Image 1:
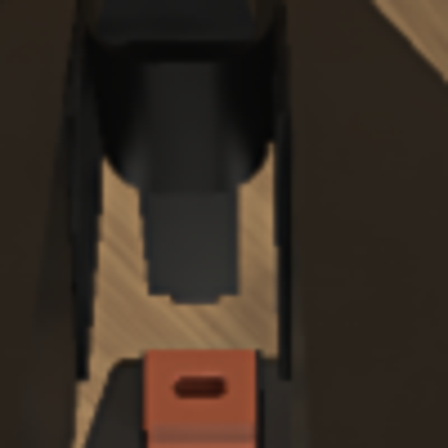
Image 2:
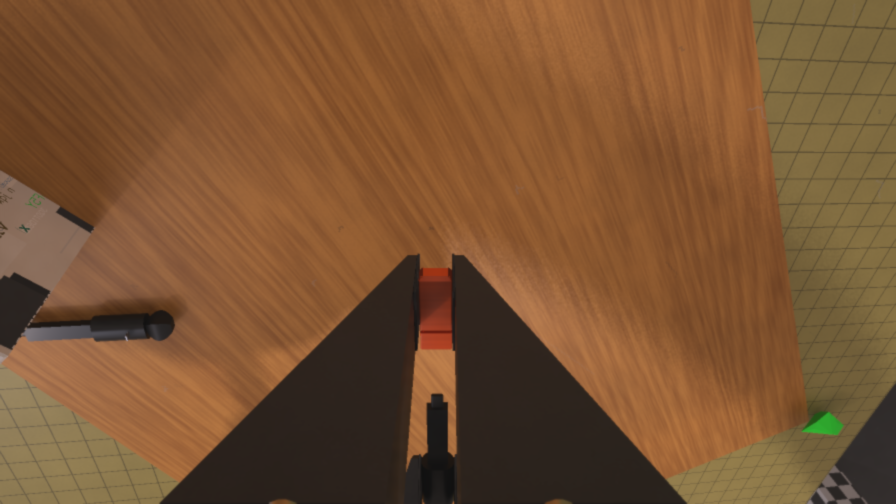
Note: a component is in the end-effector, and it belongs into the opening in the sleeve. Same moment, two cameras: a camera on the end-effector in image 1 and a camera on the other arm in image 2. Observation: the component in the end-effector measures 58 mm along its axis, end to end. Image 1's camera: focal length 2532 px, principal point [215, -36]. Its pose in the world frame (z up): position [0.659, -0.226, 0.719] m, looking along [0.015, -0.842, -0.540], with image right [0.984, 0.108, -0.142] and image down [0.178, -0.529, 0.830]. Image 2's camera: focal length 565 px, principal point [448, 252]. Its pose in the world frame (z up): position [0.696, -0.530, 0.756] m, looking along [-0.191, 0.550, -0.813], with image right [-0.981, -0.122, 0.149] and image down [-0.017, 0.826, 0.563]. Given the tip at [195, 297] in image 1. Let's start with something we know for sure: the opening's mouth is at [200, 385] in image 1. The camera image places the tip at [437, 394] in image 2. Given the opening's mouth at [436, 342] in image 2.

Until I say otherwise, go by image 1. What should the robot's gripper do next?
It's lined up and straight, so slide it straight in.
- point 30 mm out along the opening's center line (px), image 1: [192, 249]
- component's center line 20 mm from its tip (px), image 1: [189, 192]
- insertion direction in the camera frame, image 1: [0.01, 0.47, 0.88]
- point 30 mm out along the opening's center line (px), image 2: [437, 417]
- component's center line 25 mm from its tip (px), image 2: [437, 451]
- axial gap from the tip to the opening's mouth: 0.020 m
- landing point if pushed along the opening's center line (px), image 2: [436, 342]
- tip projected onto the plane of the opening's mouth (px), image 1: [200, 385]
